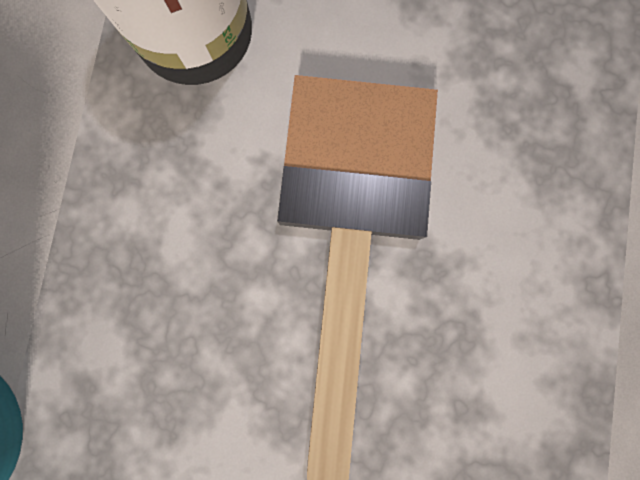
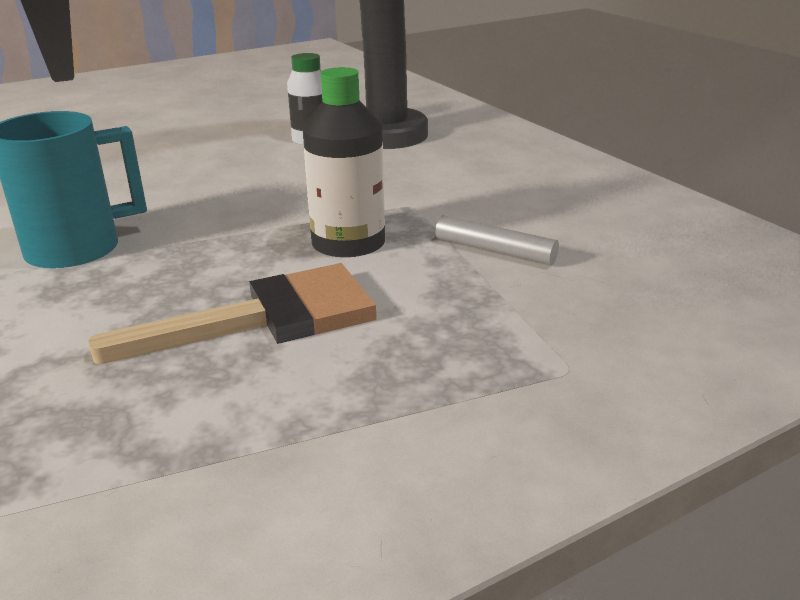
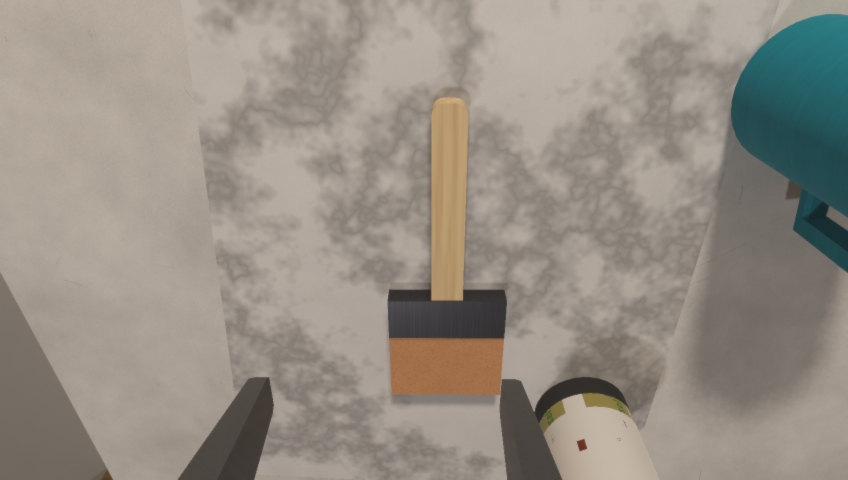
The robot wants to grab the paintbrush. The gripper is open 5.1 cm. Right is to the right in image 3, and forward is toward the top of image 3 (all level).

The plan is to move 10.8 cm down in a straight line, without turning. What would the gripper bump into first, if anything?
Nothing
